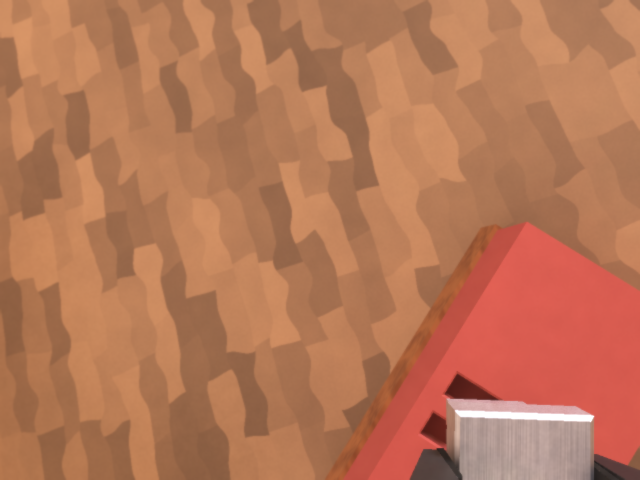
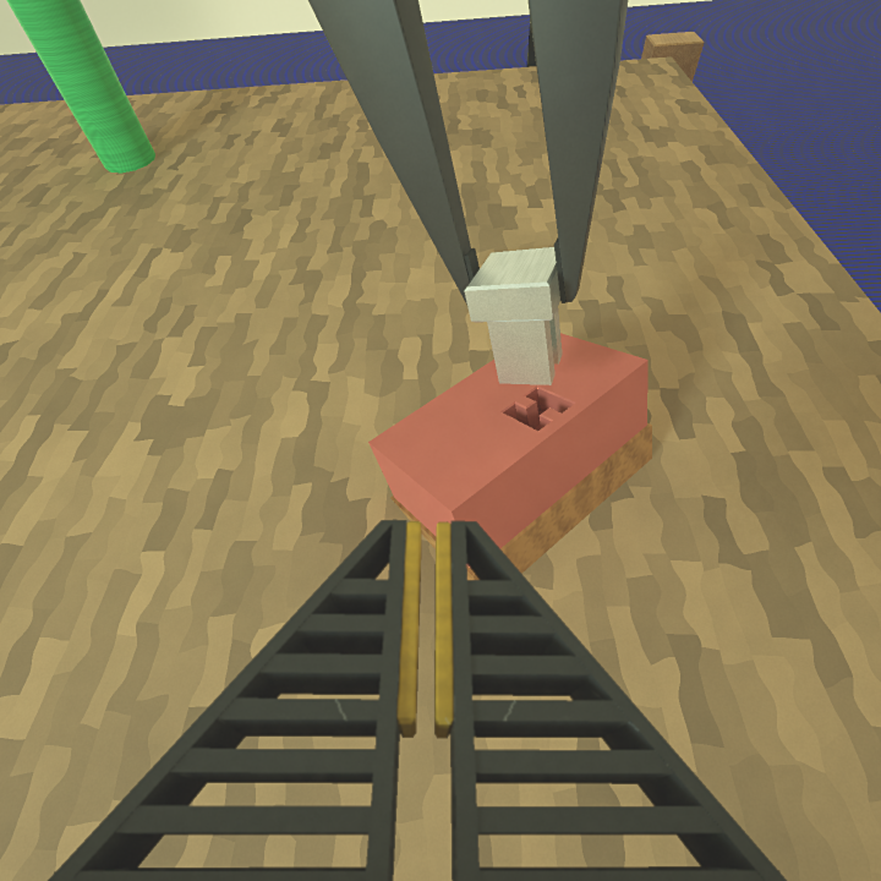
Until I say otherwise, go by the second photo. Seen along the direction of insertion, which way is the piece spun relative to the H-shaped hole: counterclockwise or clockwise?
It's spun counterclockwise.
